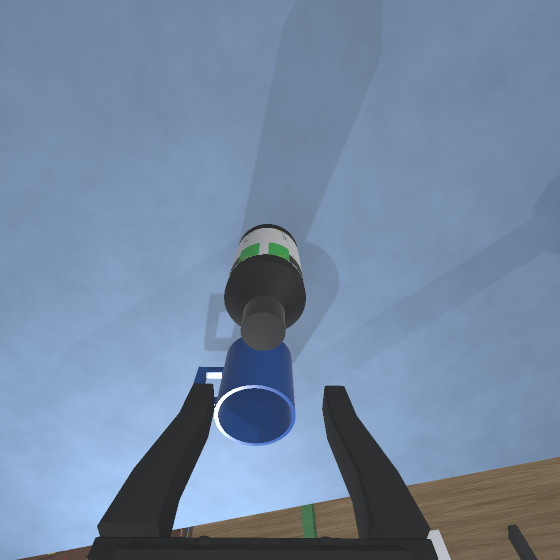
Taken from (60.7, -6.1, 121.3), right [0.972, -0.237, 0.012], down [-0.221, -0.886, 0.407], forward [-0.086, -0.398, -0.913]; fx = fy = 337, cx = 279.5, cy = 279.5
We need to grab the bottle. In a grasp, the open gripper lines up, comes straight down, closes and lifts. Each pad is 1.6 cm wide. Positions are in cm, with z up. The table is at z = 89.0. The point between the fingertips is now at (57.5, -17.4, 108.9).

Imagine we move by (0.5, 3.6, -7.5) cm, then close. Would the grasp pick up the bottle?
No

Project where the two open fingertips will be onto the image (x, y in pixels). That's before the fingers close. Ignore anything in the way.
(224, 267) and (305, 269)
